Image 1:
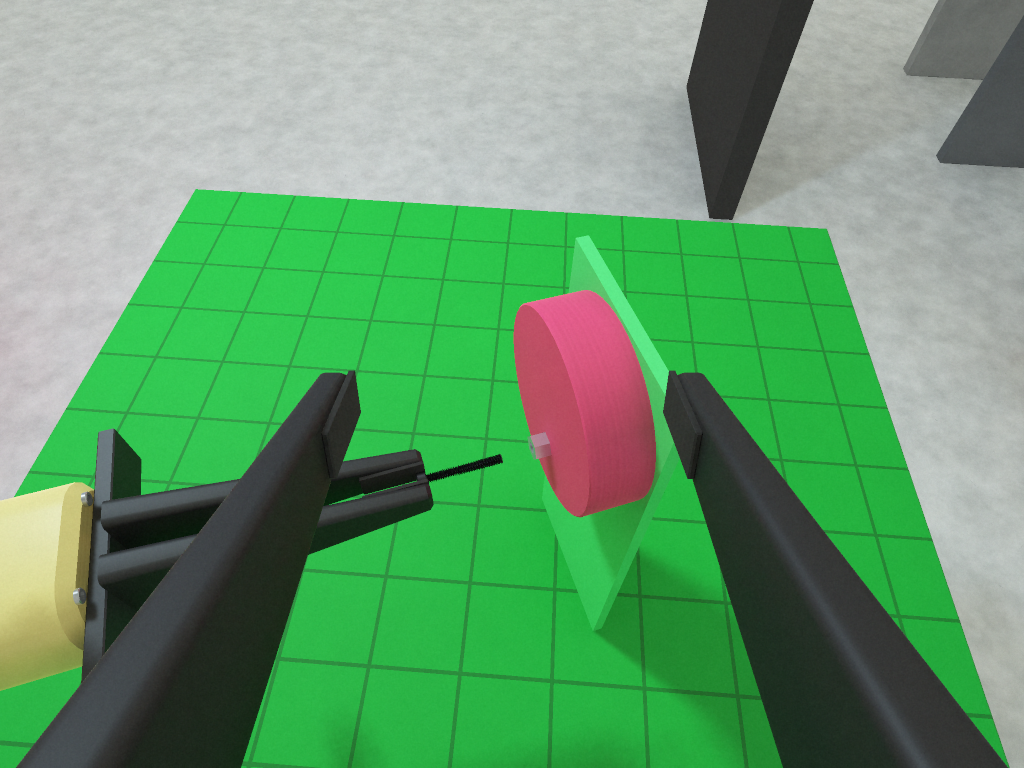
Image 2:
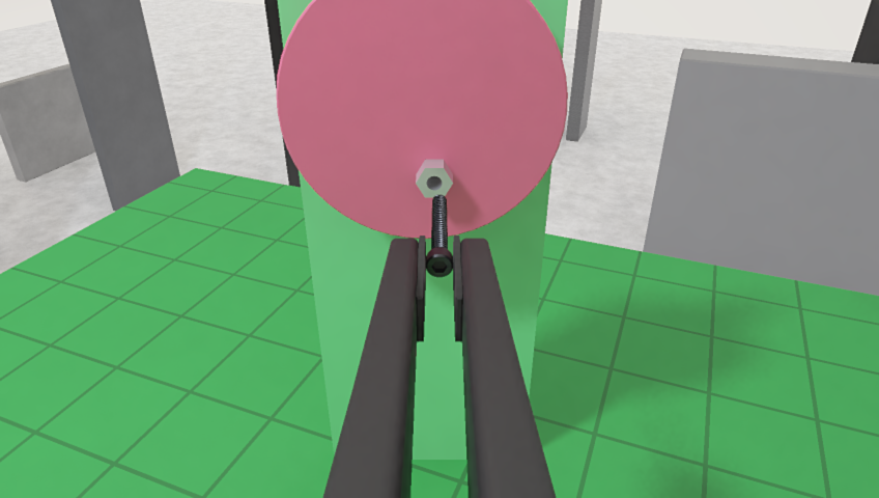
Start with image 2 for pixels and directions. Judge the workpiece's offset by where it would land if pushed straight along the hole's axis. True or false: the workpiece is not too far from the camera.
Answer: True
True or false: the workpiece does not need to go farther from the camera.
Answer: False
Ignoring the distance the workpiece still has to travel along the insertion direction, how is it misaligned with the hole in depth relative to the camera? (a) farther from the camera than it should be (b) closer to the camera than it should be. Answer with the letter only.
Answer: b
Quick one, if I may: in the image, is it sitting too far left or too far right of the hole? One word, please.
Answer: right
